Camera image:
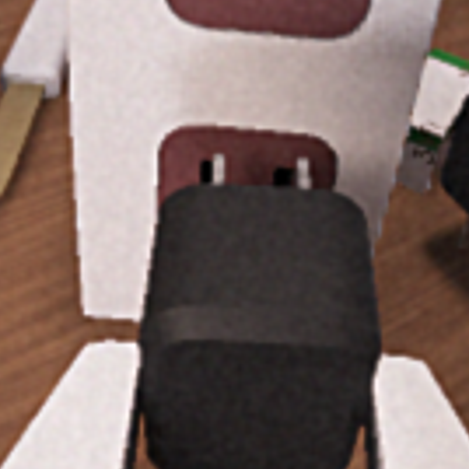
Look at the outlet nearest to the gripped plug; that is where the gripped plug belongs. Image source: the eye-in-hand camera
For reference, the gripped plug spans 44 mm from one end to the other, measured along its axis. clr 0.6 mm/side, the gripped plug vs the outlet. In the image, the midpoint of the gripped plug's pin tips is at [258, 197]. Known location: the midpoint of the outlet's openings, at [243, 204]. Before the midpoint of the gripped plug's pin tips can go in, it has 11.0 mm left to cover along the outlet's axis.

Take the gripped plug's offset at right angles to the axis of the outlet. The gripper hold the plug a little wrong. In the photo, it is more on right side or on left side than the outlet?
Right side

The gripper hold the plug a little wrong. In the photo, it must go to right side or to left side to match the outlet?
Left side

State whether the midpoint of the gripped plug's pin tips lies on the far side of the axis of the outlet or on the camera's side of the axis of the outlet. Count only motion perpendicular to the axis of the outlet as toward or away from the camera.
Camera's side

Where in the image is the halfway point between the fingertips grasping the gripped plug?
[255, 358]

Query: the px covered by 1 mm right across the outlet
5.6

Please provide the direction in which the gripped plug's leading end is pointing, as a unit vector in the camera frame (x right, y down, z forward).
[0.06, -0.72, 0.69]

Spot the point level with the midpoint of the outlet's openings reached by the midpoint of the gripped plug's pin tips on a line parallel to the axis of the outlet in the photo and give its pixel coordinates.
[258, 155]

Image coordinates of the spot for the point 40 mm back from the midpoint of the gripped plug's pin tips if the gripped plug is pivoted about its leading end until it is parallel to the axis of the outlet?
[254, 402]
